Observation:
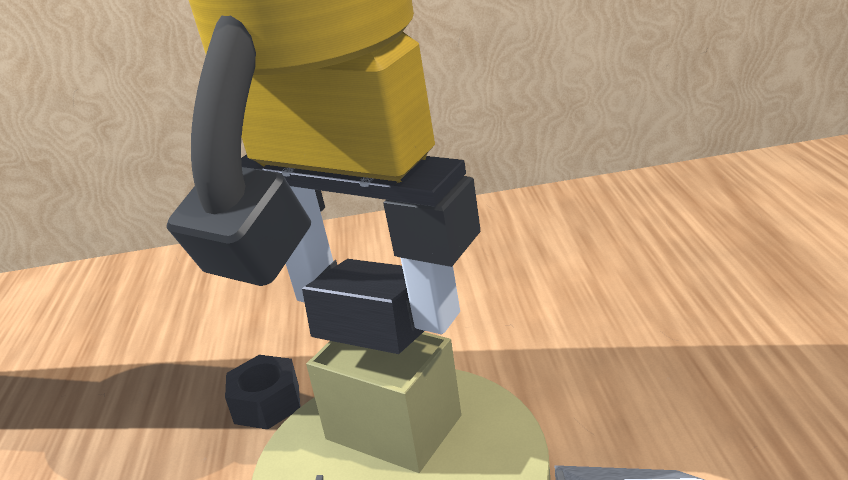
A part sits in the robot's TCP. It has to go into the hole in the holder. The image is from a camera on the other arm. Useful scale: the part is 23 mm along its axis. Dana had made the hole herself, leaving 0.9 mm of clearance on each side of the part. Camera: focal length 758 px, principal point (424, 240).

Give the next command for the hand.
Swing the part's top 2 degrees left and 9 degrees to the near side, pivoting on its leading end. Then push it straight in.

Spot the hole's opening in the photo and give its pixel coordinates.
(378, 350)

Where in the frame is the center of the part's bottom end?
(375, 328)

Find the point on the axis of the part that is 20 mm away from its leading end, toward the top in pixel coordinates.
(368, 284)

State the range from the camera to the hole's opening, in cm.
31.6 cm

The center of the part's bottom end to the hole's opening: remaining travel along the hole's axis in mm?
10.7 mm

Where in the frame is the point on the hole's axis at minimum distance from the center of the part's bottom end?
(374, 329)

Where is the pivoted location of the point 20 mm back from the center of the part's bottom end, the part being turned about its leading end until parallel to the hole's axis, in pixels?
(367, 287)

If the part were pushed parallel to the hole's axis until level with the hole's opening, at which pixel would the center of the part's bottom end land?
(379, 349)
